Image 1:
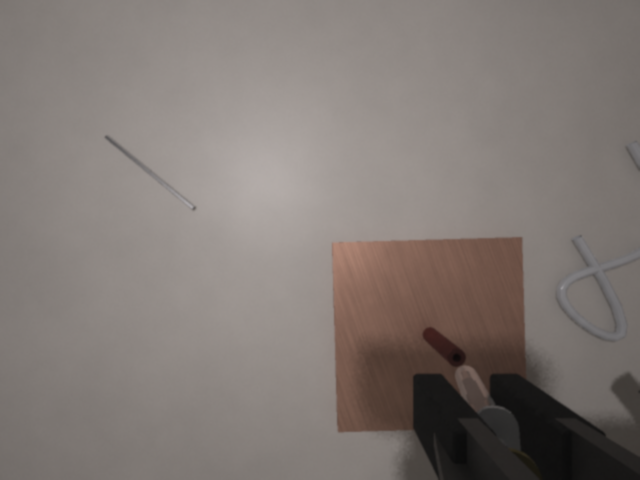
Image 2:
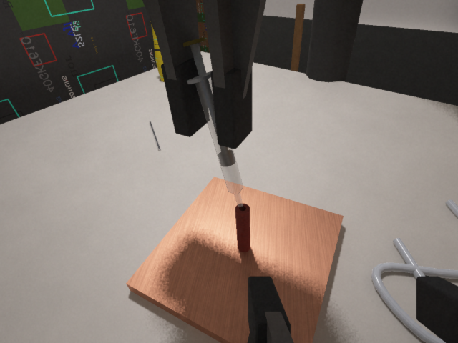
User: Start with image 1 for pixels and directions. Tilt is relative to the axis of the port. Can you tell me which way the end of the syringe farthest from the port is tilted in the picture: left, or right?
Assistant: Left

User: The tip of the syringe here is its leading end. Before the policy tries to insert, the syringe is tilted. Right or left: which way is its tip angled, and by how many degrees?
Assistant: Right, 16 degrees

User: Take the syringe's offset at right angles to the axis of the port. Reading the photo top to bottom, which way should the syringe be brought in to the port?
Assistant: Toward the top

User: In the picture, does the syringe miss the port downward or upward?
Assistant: It misses downward in the picture.

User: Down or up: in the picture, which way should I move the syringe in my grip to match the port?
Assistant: up

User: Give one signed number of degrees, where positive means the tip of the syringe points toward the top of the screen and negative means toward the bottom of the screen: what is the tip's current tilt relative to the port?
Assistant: -6

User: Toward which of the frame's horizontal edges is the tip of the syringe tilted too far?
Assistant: Toward the bottom edge
